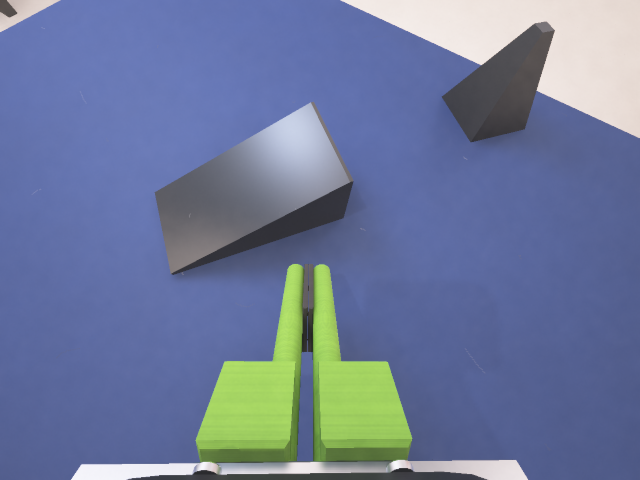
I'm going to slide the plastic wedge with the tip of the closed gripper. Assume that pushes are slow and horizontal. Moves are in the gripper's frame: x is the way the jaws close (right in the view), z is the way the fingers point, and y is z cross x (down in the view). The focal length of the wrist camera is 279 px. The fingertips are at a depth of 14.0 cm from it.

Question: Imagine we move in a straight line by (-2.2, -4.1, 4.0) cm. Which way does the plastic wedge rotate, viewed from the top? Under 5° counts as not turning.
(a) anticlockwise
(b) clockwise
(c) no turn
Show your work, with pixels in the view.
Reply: The push goes from (308, 282) to (272, 184).
In the view, it goes mostly up.
The center of mass is at (270, 187). Projected to the push's height, it's at (268, 175).
The push's line passes through the center of mass.
Pushing up, through the center of mass, slides it with almost no turn.
Answer: c

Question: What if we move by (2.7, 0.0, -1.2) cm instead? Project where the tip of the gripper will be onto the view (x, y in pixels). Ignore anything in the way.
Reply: (365, 297)

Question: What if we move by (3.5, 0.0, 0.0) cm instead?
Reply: (377, 283)
